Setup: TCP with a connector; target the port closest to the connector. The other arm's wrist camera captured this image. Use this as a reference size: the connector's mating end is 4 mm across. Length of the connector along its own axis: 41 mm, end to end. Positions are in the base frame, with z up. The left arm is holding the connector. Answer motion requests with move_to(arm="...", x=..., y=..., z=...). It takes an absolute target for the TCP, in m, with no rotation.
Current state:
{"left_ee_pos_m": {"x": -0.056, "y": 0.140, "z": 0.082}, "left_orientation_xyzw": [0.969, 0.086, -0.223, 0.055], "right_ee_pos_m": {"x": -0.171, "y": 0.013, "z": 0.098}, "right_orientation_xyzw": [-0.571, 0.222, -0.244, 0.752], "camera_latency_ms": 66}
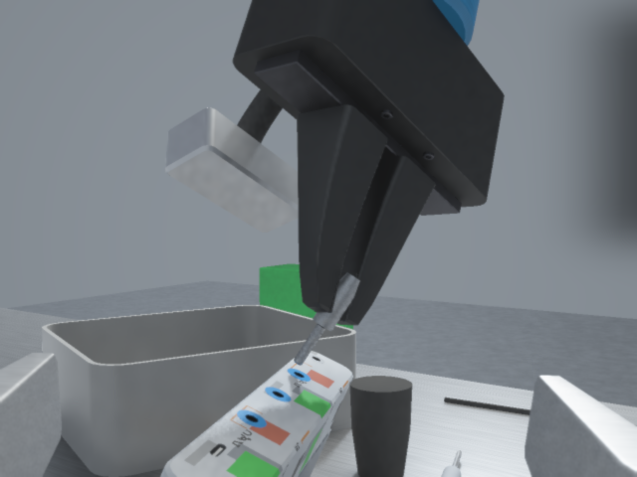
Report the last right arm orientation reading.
[-0.571, 0.222, -0.244, 0.752]
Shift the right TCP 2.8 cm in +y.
move_to(arm="right", x=-0.171, y=0.041, z=0.098)
